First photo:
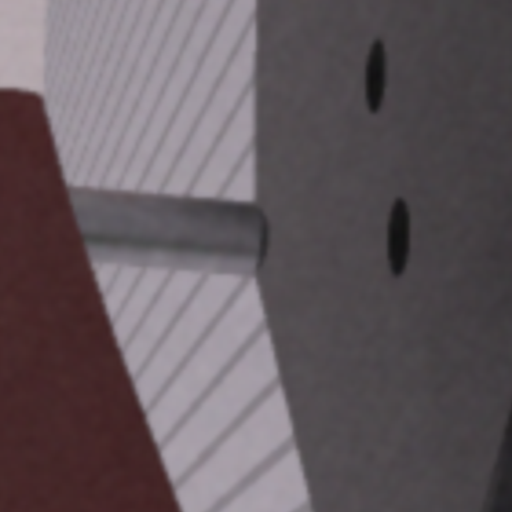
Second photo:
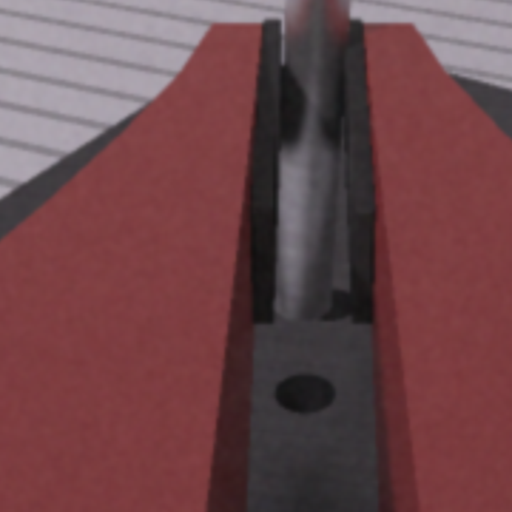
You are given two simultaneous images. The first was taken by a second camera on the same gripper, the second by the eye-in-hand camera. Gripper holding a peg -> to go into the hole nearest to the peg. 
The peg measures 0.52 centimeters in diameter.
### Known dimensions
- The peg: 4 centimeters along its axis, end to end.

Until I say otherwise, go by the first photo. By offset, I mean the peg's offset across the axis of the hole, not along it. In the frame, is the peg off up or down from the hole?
down

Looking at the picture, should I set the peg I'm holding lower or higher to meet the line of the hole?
higher

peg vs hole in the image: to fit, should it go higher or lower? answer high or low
high
